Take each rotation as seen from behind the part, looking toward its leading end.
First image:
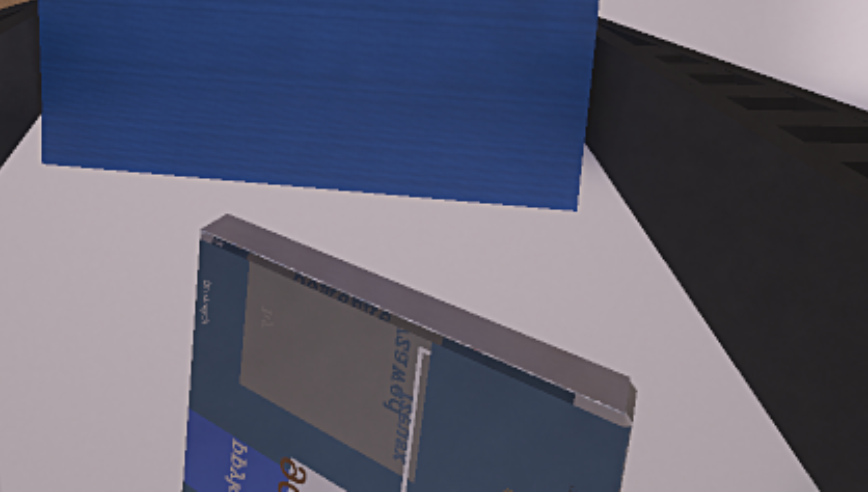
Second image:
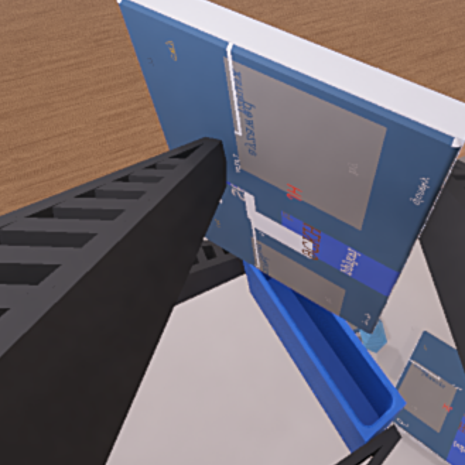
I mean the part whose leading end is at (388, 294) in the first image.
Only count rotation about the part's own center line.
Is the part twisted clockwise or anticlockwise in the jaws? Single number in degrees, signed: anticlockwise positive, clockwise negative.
-28
